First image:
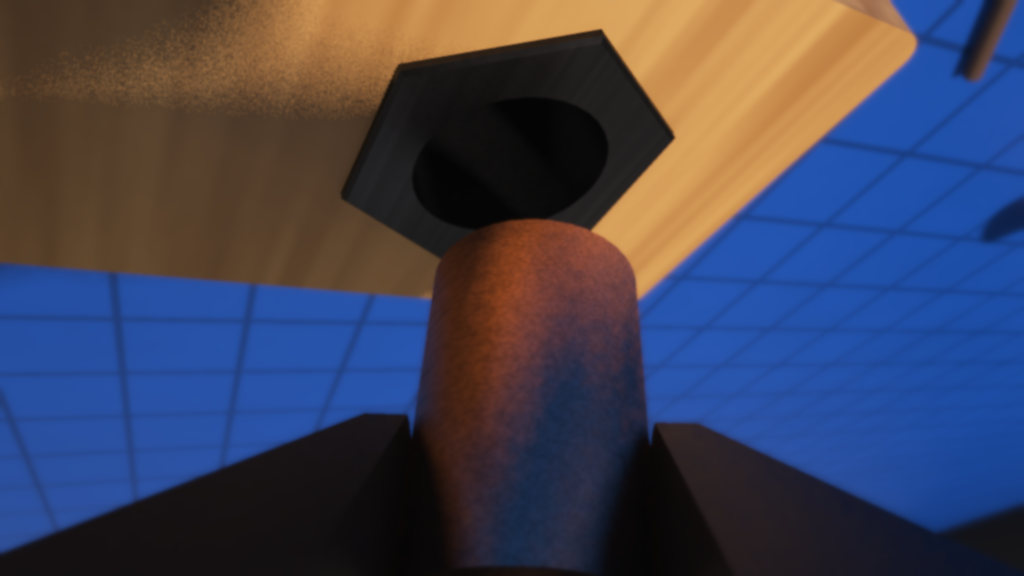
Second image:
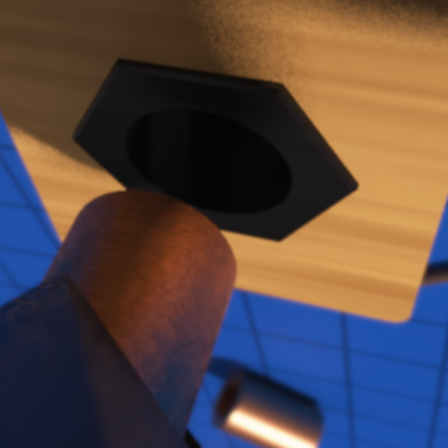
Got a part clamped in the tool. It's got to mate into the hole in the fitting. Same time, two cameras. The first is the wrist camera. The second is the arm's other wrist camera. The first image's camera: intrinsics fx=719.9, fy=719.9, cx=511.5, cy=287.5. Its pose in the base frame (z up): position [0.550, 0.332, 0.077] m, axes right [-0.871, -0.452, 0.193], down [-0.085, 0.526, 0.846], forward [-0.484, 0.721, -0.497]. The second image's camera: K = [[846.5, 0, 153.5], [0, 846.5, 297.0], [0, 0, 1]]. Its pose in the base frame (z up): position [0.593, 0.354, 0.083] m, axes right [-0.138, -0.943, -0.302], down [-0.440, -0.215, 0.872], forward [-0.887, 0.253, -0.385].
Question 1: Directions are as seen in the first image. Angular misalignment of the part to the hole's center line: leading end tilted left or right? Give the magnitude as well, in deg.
12 degrees right
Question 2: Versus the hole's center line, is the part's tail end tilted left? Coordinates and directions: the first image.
Yes
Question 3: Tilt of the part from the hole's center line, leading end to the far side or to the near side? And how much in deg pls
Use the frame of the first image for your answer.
11 degrees to the far side
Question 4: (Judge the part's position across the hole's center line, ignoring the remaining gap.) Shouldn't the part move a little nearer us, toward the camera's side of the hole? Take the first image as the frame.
Yes
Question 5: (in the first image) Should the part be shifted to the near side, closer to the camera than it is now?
Yes
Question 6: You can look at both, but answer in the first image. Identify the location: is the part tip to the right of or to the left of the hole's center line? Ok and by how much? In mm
1 mm left
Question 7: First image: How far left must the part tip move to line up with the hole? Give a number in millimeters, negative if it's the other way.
-1
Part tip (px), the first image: (534, 290)
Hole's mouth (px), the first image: (511, 171)
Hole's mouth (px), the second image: (207, 165)
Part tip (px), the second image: (153, 256)
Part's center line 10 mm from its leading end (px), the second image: (122, 328)
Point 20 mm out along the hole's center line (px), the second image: (150, 332)
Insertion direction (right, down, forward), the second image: [0.30, -0.87, 0.39]
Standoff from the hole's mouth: 11 mm
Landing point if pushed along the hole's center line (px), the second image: (184, 168)
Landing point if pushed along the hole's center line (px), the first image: (510, 191)
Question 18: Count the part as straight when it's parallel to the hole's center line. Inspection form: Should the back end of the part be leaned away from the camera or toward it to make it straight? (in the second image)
The back end should be leaned 16° away from the camera.
